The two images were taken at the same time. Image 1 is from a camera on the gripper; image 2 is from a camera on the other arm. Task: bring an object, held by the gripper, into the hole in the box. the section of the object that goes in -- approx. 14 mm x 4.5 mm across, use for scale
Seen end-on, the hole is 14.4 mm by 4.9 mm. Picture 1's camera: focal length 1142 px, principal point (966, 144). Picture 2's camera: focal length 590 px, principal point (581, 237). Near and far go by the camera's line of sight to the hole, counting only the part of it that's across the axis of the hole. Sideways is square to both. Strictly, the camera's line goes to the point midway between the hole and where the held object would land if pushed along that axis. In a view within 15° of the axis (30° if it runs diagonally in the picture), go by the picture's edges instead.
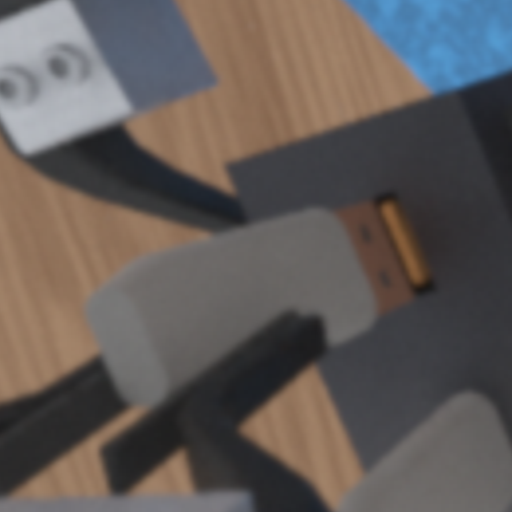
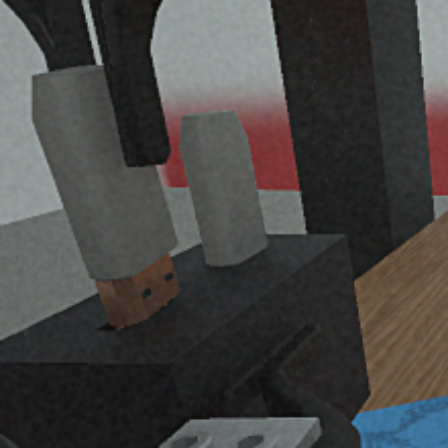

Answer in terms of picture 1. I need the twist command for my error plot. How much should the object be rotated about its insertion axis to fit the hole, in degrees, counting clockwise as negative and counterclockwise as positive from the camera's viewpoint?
-3°

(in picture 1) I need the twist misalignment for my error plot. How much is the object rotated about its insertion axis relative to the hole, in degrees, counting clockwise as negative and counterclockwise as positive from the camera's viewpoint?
3°

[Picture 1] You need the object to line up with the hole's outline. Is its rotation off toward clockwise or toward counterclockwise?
It's off toward counterclockwise.

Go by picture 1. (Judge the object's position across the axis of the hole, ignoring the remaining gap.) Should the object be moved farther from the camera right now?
No

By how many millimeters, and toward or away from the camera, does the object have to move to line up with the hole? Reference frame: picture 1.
2.3 mm toward the camera.

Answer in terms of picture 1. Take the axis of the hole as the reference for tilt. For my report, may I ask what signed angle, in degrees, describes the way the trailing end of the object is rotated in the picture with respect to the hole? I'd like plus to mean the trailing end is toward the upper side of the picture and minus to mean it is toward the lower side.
+6°

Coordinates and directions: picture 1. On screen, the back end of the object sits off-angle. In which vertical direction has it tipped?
Up

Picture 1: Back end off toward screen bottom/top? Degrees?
Toward screen top, 6°
